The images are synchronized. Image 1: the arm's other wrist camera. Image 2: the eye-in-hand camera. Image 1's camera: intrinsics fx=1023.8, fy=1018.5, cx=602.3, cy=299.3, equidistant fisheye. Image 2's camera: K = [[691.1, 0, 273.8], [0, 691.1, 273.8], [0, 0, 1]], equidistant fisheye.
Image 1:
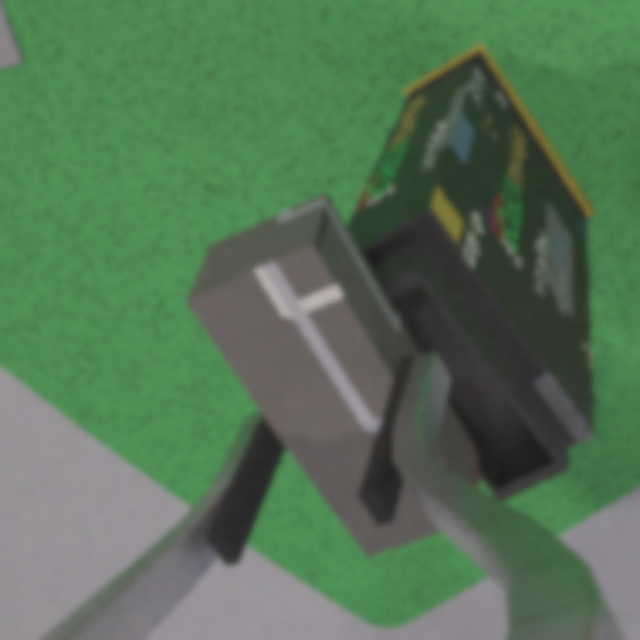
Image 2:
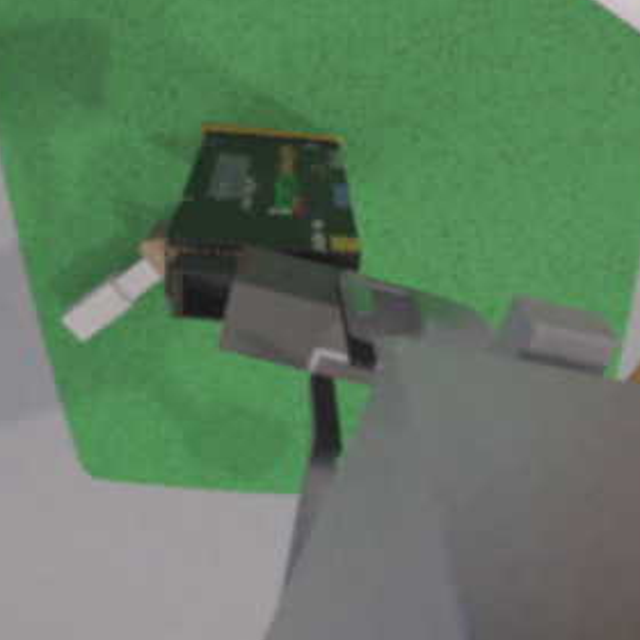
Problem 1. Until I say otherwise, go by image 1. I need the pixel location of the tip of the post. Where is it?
(459, 394)
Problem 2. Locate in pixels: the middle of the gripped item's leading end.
(349, 354)
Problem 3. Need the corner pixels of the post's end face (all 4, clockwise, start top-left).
(342, 309), (415, 268), (569, 470), (499, 503)
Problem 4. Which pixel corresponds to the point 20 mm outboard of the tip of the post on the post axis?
(447, 471)
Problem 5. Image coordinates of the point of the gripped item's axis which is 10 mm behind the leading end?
(344, 393)
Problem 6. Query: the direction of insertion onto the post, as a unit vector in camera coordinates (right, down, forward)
[-0.03, -0.48, 0.88]
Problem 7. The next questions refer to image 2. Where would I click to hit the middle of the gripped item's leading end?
(336, 303)
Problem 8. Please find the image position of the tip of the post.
(258, 302)
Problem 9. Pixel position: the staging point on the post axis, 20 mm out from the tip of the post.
(255, 346)
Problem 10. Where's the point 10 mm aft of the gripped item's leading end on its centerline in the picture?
(335, 328)
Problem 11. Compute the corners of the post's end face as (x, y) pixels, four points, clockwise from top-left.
(171, 270), (350, 285), (343, 332), (170, 317)
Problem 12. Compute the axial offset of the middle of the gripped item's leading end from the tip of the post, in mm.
8.3
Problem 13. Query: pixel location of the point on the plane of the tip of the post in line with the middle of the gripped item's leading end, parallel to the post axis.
(335, 286)
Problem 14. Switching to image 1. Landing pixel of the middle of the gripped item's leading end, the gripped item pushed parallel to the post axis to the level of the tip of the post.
(359, 326)
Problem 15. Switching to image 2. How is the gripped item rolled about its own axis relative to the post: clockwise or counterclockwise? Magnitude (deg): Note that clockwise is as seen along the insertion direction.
9° clockwise
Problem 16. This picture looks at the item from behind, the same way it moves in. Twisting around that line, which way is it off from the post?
Clockwise.
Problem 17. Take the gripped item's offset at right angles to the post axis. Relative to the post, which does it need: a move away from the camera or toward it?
away
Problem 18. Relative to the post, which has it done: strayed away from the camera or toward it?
toward
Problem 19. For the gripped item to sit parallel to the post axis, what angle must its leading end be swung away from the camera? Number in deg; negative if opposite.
3
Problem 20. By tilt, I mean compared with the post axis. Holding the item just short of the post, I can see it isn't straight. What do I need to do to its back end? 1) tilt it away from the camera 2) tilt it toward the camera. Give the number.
2
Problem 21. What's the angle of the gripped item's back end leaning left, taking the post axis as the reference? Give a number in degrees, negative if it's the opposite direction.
5
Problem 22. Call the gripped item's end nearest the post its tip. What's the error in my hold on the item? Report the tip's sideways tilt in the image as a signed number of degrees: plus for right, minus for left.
5°
